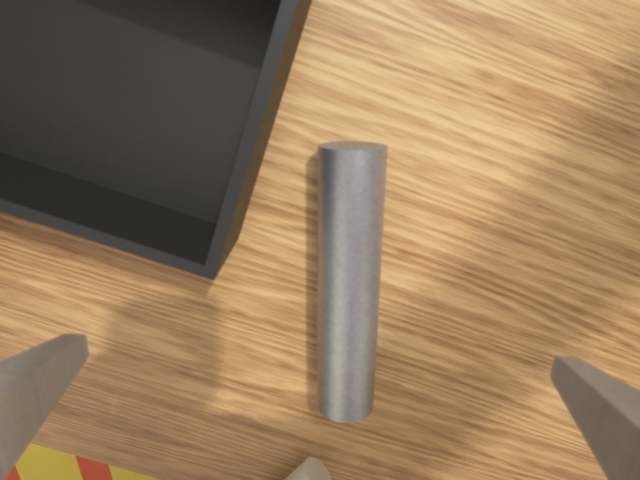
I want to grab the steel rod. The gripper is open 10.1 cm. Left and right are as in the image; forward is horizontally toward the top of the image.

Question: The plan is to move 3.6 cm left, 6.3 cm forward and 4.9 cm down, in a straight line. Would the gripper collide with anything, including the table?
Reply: No.

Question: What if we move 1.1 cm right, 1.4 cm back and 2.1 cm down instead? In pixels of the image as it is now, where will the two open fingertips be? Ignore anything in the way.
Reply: [177, 348] and [549, 365]

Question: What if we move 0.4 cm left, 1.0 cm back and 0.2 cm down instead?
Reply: [82, 377] and [522, 397]

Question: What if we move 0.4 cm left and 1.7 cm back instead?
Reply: [83, 408] and [522, 429]
